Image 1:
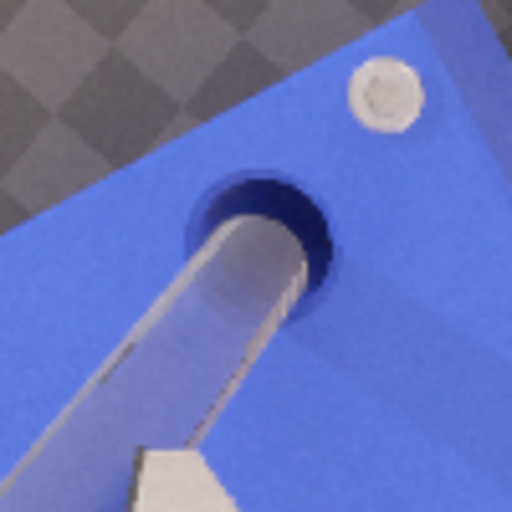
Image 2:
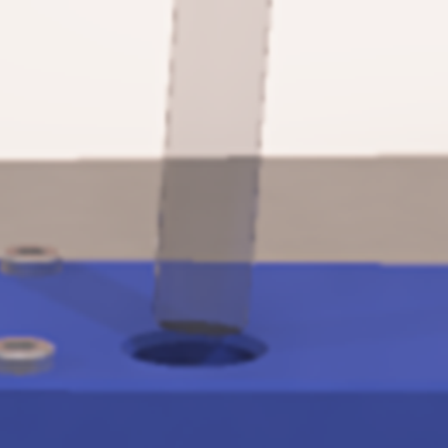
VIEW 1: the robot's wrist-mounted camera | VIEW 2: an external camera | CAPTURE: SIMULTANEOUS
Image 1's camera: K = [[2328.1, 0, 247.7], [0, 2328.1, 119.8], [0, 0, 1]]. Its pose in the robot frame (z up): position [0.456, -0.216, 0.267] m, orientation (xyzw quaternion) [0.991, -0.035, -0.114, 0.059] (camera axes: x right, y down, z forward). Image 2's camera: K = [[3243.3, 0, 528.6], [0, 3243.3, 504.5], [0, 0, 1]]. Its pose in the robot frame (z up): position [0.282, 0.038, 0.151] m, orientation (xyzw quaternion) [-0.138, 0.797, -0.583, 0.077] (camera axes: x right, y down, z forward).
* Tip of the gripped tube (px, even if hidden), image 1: (257, 263)
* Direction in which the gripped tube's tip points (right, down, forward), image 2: [-0.09, 0.97, 0.21]
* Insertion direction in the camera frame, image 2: [-0.04, 0.95, 0.31]

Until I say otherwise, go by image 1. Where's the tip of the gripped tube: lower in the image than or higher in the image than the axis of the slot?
Lower

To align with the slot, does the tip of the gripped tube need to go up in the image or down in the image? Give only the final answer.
Up
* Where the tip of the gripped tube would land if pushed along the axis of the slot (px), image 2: (199, 345)
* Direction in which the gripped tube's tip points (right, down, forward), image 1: [0.23, -0.24, 0.94]
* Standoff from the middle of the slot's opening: 1.8 mm

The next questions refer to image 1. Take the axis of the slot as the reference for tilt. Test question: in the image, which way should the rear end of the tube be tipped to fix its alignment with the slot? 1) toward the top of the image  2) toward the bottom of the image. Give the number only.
1

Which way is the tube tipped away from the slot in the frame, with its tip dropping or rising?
rising
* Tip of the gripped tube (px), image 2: (199, 327)
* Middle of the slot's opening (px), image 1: (262, 248)
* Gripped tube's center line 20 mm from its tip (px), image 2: (213, 128)
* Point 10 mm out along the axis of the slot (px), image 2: (194, 250)
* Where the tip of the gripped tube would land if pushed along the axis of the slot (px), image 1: (261, 259)
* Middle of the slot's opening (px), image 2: (194, 347)
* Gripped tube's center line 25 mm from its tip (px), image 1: (187, 356)
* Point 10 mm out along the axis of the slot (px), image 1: (237, 269)

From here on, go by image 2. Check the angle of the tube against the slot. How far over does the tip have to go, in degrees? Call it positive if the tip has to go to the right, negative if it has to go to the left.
+3.6°
